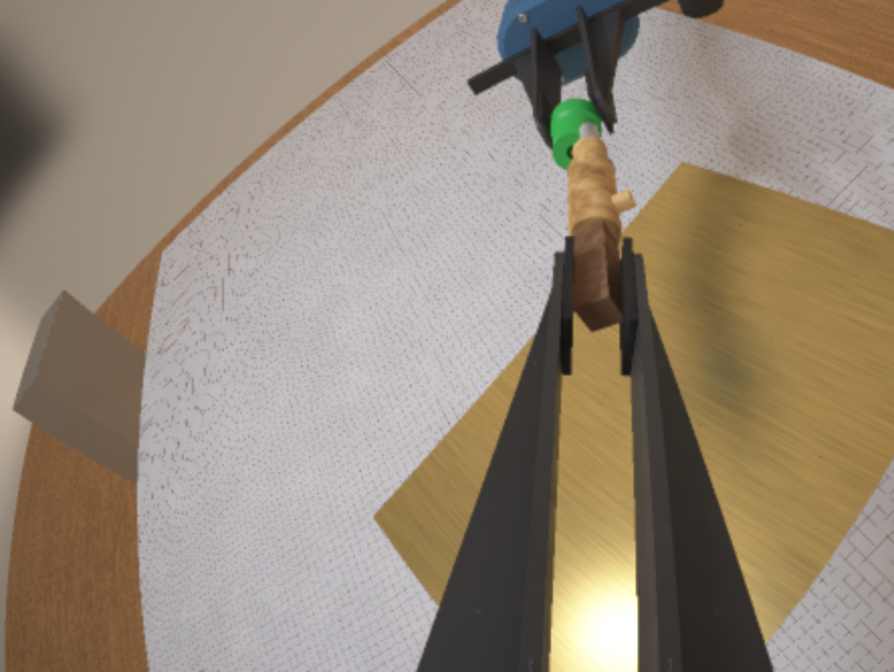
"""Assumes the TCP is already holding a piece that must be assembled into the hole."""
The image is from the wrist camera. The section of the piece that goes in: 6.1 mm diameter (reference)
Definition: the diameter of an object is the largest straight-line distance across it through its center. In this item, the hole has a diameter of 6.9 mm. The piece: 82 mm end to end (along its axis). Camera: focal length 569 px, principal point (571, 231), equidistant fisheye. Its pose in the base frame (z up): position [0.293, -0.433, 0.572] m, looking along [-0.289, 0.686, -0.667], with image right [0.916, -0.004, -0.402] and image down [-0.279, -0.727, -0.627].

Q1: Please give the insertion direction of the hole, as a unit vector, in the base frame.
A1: [-0.01, 0.99, -0.10]
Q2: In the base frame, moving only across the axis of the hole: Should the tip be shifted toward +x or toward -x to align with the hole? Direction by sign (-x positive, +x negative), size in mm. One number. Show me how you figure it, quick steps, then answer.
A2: Move to the right ≈ -4.5 mm, along [0.91, -0.03, -0.41]
Move further from the camera ≈ 18.7 mm, along [-0.41, -0.10, -0.91]
x: -4.5 × 0.91 + 18.7 × -0.41 = -11.8 mm
So: 11.8
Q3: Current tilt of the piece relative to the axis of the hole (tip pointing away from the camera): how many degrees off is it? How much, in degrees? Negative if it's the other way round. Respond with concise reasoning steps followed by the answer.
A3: Tip at (588, 129)
50 mm back along its center line: (594, 224)
If it were straight, that would be at (588, 226)
The difference has a component of 2.3 px nearer to the camera
At about 2.89 px/mm, that's 2.3 / 2.89 = 0.8 mm
Its rear end leans asin(0.8 / 50) = 1° that way, so its tip points further from the camera
So: 1
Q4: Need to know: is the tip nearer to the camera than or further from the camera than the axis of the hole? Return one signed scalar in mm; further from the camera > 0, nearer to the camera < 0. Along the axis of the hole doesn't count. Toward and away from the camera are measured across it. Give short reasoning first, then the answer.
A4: Tip at (588, 129), hole at (575, 152)
Gap along the axis ≈ 14.5 mm
Pushed straight in, it lands at (588, 109)
Its miss has a component of 43.7 px nearer to the camera
Scale that way ≈ 2.34 px/mm
Offset = 43.7 / 2.34 = 18.7 mm
So: -18.7
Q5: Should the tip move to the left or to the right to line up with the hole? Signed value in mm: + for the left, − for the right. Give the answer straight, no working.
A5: 4.5
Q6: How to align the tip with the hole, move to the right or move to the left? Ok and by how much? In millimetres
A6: left, 4.5 mm
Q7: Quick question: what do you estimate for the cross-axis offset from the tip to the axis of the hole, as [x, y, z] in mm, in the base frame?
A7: [-11.7, -1.7, -15.1]
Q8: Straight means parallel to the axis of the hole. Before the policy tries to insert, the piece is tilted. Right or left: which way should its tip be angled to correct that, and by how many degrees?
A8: Right, 2 degrees
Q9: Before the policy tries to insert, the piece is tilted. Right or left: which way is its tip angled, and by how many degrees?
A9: Left, 2 degrees
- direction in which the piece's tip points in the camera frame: [-0.01, -0.64, 0.77]
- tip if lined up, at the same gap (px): (574, 174)
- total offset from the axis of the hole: 19.2 mm
